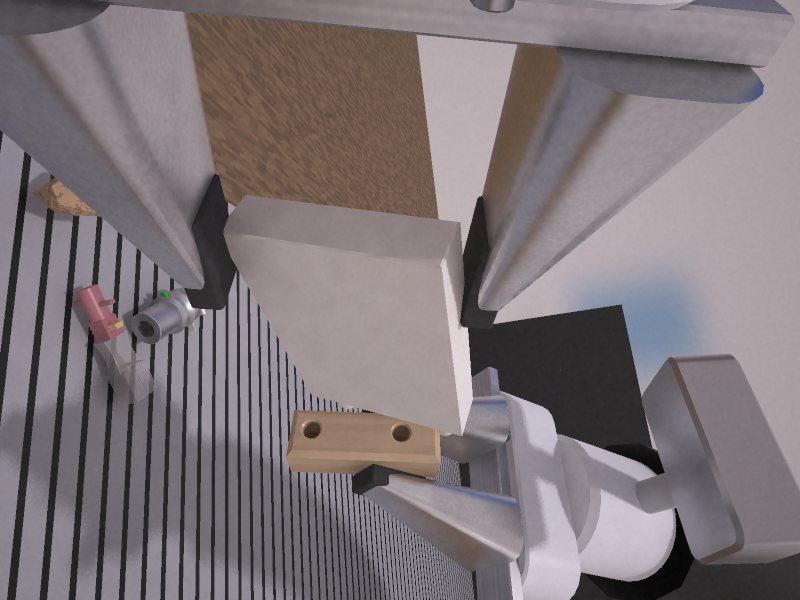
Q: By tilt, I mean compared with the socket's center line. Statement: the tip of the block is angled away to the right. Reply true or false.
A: true

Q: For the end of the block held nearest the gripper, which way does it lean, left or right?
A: left

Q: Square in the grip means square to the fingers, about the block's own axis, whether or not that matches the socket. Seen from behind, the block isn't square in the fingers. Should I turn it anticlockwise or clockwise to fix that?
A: anticlockwise

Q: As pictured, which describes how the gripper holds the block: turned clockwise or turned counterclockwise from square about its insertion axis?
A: It's held turned clockwise from square.

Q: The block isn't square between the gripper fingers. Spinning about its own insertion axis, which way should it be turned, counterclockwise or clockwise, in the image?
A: counterclockwise

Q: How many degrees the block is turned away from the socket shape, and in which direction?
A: 18° clockwise

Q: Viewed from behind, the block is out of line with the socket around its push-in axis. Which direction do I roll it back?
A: Counterclockwise

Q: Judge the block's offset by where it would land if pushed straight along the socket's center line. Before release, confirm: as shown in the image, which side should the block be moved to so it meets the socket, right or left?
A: Left

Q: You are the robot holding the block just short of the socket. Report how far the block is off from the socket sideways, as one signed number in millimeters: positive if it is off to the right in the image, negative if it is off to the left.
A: +13.6 mm

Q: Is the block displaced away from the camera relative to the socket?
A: No

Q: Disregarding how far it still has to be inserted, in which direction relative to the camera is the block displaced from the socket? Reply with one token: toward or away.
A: toward

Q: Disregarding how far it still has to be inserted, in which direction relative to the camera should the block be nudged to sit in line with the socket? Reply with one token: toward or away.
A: away
